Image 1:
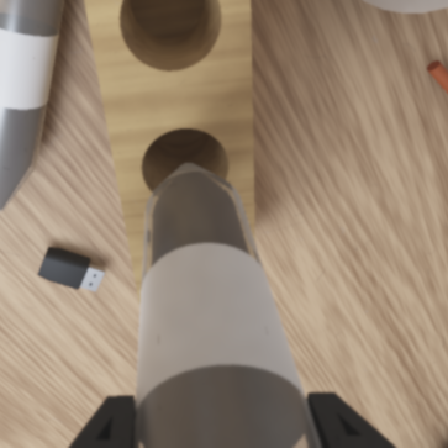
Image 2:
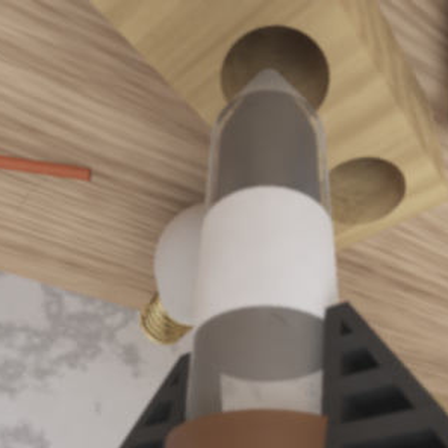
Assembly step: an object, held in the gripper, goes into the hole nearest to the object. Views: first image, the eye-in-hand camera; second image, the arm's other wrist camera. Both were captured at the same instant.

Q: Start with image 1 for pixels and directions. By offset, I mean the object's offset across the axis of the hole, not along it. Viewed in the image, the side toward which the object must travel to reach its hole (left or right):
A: Left

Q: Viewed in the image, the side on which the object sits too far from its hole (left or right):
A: Right

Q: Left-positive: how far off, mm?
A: -1.0 mm

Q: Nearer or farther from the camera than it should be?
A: farther

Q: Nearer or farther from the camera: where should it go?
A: nearer

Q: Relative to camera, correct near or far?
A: Near
